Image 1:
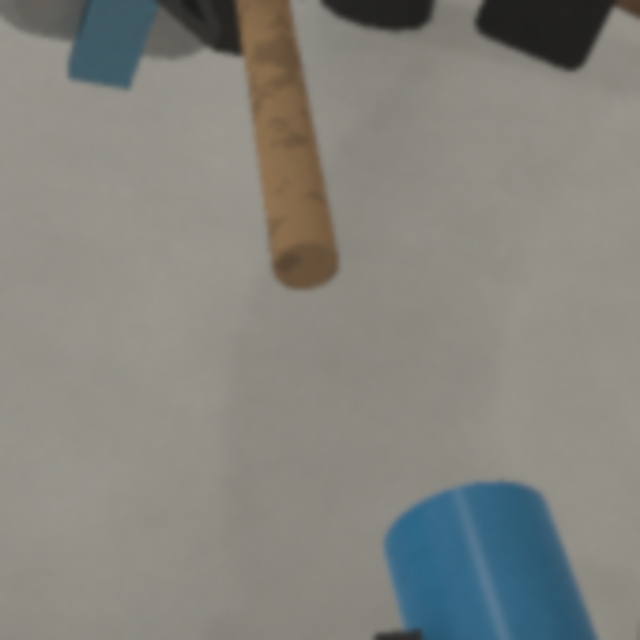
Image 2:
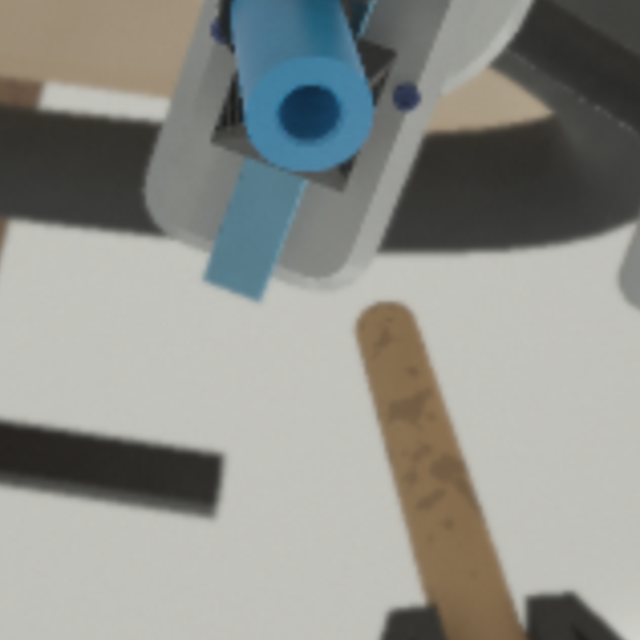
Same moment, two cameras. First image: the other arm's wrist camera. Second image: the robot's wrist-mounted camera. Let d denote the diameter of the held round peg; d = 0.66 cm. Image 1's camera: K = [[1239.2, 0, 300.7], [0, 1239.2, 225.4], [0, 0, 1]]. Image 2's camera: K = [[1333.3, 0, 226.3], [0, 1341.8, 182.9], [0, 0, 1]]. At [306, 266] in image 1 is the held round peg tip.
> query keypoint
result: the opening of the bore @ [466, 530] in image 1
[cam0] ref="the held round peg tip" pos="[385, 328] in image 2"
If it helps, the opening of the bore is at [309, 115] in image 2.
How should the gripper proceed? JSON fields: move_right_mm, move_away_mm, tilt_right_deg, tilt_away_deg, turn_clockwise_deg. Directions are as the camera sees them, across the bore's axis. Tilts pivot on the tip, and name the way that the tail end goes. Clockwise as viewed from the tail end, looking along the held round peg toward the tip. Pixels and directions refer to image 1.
{"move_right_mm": 7.5, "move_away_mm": 10.4, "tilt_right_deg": -4, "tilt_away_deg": -2, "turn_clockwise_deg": 0}
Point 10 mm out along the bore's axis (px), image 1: [437, 438]
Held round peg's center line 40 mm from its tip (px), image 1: [267, 29]
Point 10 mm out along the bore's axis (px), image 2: [319, 157]
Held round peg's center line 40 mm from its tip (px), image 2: [469, 604]
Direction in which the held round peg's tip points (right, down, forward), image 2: [-0.06, -0.43, 0.90]
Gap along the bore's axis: 26.0 mm
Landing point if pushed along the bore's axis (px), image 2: [351, 200]
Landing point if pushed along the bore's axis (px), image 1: [364, 493]
